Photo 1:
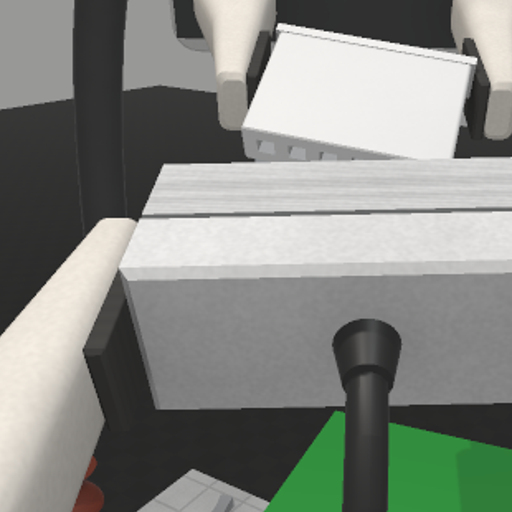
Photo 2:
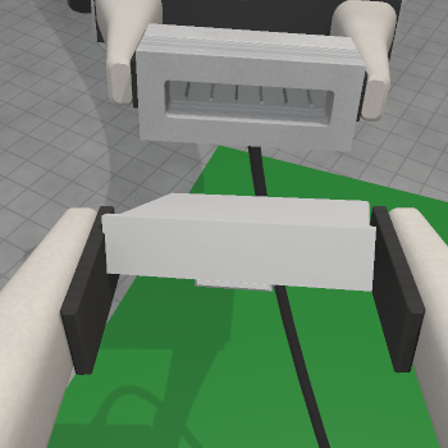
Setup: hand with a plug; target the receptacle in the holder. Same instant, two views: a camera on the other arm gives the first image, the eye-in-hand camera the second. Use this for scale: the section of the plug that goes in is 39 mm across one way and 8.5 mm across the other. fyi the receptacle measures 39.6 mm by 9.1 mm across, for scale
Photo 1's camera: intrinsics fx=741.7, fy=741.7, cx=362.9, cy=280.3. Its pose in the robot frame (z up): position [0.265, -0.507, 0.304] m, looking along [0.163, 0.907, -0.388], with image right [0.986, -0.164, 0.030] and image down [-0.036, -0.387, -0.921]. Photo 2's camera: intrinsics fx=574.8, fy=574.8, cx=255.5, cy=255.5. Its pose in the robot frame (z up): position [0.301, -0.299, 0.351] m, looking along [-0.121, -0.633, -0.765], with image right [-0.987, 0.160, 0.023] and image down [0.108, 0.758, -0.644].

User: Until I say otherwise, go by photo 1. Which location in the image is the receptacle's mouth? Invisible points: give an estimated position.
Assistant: (364, 229)
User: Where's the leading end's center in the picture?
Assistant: (344, 162)
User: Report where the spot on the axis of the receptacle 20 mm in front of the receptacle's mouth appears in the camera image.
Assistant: (363, 162)
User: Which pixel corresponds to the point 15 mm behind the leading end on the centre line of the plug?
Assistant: (361, 104)
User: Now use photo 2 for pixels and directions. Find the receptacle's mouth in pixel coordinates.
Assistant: (249, 104)
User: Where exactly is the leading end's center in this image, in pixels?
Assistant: (265, 218)
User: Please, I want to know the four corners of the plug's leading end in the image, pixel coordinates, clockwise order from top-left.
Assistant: (169, 192), (369, 200), (367, 245), (170, 234)
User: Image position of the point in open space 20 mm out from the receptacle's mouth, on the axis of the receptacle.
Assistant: (249, 140)
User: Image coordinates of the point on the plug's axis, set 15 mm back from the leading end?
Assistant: (250, 233)
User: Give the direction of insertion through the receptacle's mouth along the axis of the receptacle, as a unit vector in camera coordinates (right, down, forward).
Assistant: [-0.02, -0.59, 0.81]
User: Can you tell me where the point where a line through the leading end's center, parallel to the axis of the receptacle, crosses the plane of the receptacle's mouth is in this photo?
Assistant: (261, 138)
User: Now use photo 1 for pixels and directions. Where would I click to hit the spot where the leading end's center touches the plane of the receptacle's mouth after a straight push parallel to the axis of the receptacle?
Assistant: (341, 279)
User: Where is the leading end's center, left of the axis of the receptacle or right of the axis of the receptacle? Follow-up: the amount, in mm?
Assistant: Left, 3.3 mm
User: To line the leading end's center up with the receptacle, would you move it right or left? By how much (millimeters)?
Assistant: Right, 3.3 mm
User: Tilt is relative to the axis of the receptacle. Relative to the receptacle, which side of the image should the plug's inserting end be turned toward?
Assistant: Right
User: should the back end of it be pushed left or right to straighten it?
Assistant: left
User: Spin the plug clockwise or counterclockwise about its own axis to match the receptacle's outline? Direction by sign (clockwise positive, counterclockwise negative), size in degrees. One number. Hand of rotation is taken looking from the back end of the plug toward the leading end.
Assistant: 5
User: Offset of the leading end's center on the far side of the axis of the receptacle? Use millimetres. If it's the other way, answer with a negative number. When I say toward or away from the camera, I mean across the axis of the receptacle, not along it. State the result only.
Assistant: 8.6
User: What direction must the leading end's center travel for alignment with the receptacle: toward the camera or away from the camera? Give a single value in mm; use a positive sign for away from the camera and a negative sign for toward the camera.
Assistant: -8.6
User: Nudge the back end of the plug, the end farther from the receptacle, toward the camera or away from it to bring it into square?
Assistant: Away from it
